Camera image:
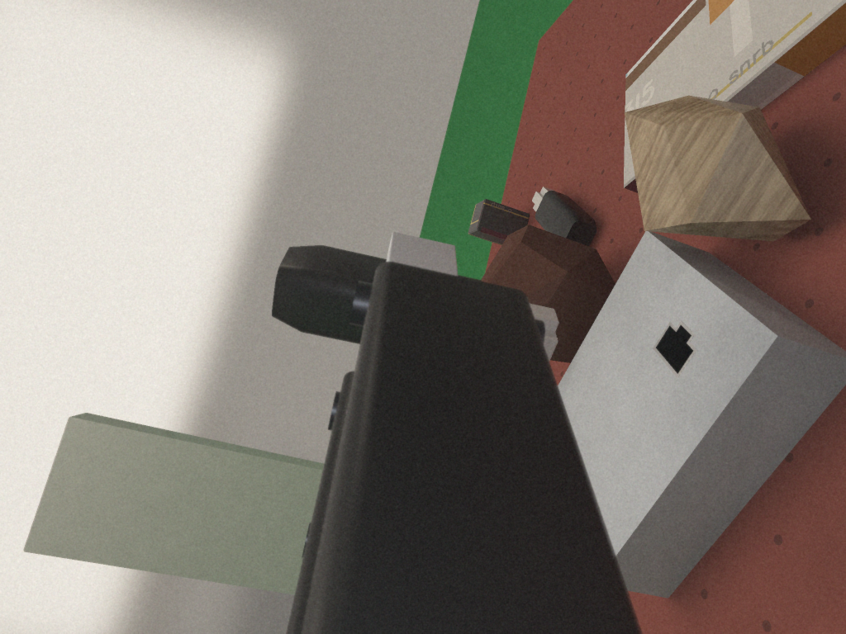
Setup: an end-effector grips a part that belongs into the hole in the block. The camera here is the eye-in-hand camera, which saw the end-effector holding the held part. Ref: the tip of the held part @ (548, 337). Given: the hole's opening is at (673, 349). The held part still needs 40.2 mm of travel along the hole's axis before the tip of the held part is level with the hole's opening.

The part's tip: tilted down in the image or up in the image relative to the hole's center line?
Up
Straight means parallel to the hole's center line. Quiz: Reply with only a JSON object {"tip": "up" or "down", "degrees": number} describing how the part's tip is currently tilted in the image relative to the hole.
{"tip": "up", "degrees": 4}
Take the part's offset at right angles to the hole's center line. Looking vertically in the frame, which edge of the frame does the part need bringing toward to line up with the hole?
The top edge
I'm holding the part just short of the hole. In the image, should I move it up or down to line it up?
up
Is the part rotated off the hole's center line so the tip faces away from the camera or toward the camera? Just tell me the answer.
Toward
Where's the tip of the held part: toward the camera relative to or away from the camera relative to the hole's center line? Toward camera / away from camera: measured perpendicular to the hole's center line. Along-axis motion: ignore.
Toward
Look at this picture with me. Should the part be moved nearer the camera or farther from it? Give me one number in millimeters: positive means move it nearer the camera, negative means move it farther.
-15.2 mm
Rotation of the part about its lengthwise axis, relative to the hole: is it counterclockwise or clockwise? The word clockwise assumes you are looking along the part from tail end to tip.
Clockwise
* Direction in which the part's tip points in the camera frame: [0.97, 0.21, 0.10]
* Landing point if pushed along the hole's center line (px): (710, 385)
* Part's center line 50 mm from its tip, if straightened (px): (305, 266)
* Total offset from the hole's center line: 16.2 mm
